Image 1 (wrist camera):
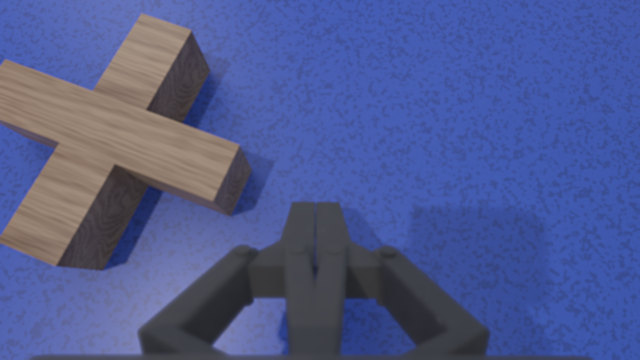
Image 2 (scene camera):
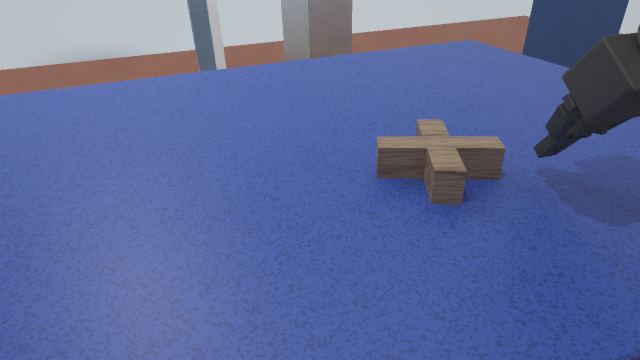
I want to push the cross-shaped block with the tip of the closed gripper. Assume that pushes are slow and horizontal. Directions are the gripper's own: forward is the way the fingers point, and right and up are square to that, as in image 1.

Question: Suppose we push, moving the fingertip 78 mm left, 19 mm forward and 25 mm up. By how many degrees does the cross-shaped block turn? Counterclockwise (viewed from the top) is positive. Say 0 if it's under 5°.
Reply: 0

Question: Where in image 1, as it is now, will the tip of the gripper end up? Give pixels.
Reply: (124, 136)

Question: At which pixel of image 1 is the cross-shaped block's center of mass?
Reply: (122, 141)

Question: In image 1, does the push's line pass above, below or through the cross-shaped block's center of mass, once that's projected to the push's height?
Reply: Through it
